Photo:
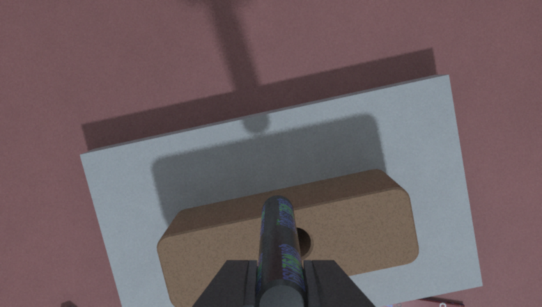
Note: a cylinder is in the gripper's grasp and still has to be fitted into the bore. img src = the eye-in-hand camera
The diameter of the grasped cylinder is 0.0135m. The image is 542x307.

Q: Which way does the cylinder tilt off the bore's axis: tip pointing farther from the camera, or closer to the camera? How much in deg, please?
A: 0 deg

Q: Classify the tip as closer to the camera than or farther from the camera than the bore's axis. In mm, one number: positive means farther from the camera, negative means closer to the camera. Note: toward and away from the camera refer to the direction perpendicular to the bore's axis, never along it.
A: -17.4

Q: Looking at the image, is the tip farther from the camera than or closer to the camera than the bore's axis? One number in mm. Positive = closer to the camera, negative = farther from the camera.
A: +17.4
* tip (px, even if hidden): (277, 210)
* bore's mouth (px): (295, 243)
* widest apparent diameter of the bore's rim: 32 px
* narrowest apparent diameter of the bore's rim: 31 px
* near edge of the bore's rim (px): (293, 228)
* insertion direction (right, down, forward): [0.00, -0.16, 0.99]
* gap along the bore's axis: 5.3 mm
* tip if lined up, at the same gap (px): (295, 247)
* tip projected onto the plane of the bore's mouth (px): (277, 206)
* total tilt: 0 deg
